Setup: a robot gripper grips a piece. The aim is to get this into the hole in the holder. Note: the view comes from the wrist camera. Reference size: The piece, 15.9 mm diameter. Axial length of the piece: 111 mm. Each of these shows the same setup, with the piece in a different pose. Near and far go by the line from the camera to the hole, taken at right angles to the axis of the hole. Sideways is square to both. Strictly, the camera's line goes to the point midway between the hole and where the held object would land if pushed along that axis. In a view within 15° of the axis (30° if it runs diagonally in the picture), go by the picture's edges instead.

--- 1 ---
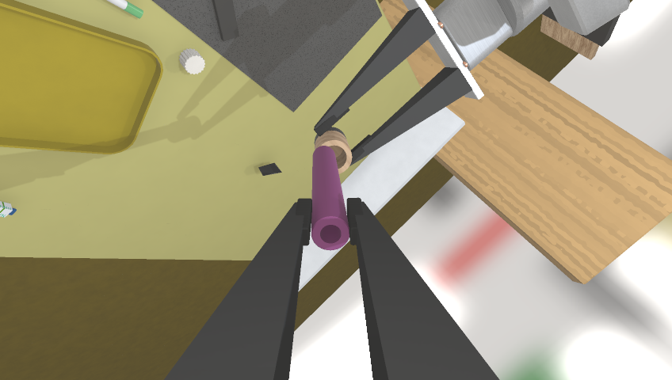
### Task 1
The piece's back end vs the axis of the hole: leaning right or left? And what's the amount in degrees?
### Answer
1° left

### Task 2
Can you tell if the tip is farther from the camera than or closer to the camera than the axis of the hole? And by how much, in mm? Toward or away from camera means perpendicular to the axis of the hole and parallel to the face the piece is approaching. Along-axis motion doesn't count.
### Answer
4 mm closer

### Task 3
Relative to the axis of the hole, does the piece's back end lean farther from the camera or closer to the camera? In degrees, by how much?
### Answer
3° closer

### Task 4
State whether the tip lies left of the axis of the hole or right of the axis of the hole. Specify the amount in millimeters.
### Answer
7 mm left

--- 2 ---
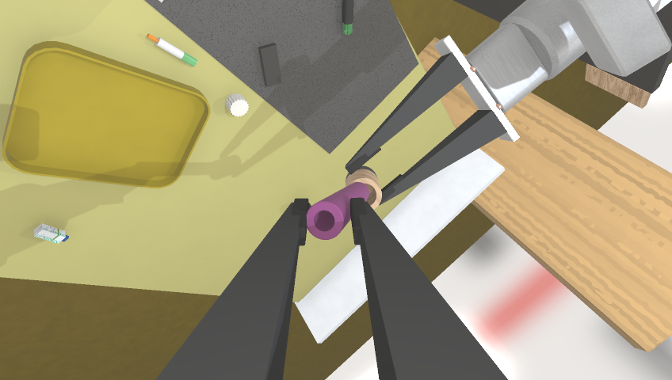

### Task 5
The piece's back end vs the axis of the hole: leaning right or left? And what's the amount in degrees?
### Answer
7° left

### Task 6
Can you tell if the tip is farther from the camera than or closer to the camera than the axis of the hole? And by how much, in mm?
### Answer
3 mm closer

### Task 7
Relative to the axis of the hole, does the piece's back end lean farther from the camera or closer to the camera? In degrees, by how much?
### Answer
13° closer

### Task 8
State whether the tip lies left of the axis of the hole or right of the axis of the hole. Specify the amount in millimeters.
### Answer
4 mm left

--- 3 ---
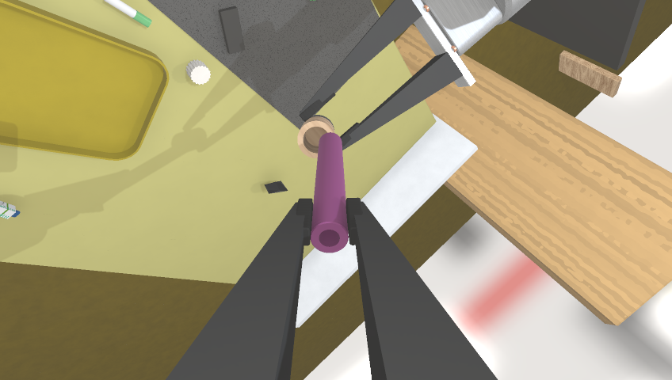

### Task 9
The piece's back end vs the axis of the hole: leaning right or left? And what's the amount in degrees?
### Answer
1° left

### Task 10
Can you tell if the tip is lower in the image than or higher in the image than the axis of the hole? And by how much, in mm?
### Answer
2 mm lower

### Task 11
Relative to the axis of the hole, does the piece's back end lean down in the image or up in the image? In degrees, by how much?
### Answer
10° down

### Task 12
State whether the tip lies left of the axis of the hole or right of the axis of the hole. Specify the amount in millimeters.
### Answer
10 mm right

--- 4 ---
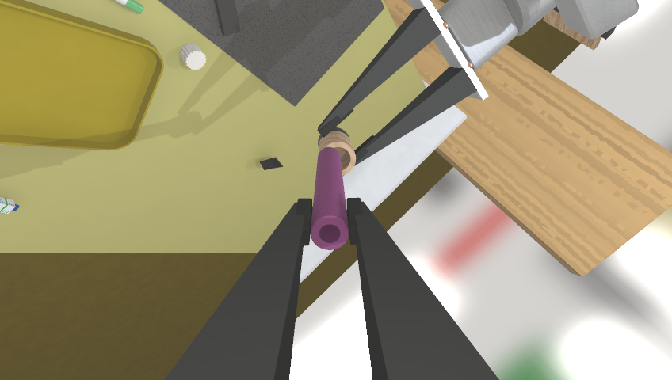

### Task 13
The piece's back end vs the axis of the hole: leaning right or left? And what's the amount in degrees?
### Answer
2° left

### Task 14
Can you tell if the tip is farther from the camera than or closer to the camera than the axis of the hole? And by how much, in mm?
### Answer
4 mm closer

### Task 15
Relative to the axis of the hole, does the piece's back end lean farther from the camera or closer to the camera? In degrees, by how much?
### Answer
5° closer

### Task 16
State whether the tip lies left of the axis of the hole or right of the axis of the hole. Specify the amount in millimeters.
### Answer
6 mm left

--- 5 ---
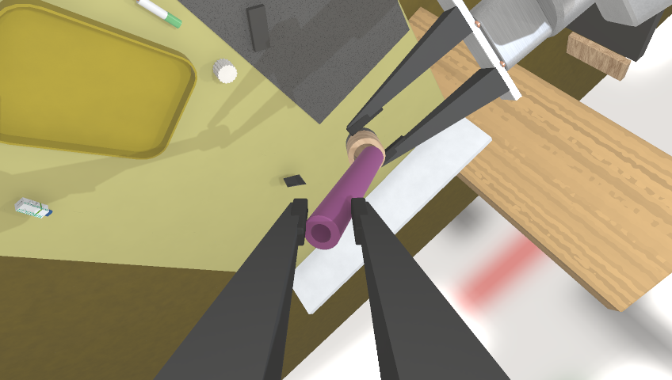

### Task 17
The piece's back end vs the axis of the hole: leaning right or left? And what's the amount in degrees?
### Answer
16° left

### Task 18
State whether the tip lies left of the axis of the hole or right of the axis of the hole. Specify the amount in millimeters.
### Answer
3 mm right

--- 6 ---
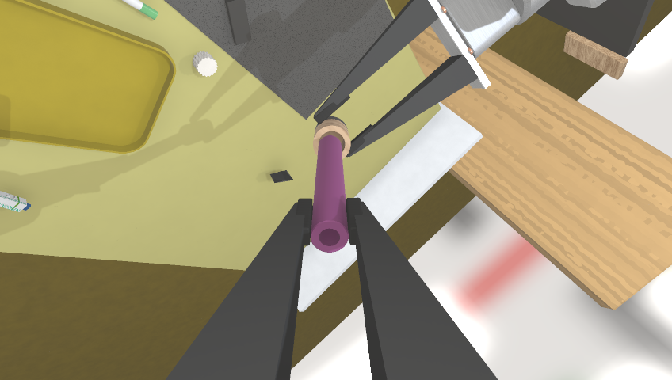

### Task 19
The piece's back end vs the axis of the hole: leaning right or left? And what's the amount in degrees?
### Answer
0°

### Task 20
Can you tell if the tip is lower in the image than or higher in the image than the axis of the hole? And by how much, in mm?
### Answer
1 mm lower

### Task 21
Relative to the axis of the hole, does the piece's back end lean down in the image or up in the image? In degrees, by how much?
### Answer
5° down

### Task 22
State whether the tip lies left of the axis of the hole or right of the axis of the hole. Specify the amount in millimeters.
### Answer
1 mm left

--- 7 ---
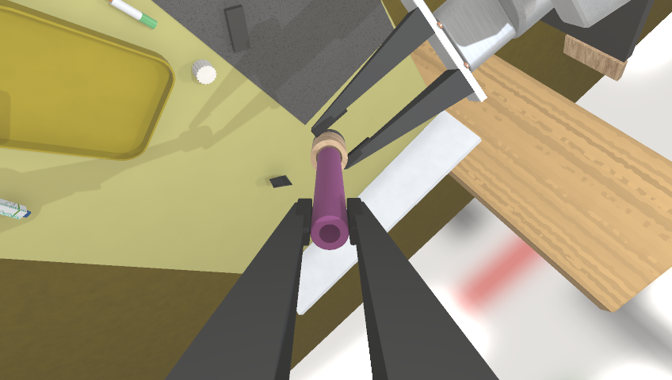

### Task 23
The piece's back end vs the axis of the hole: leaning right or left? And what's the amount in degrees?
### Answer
0°

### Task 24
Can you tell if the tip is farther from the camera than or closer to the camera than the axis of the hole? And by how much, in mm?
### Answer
0 mm

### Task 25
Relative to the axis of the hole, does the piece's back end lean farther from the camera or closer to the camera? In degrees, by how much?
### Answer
0°

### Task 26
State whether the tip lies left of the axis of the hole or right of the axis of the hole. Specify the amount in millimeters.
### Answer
0 mm

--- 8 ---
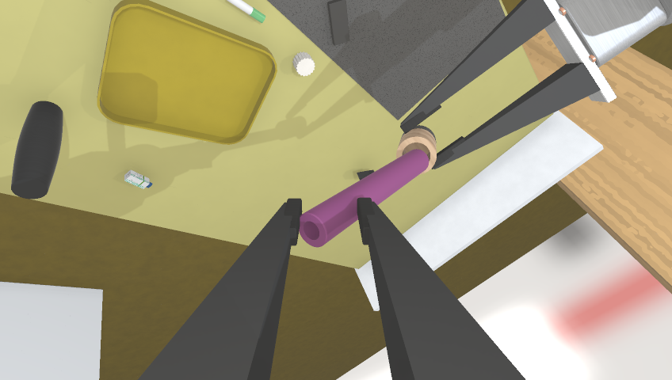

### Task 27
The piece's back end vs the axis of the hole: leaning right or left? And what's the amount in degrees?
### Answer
21° left

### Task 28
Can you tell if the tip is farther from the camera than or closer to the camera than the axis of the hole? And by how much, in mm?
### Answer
2 mm farther

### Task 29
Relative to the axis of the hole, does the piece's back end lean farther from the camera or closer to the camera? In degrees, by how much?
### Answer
2° farther

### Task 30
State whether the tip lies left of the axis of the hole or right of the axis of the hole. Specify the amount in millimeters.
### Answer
1 mm right
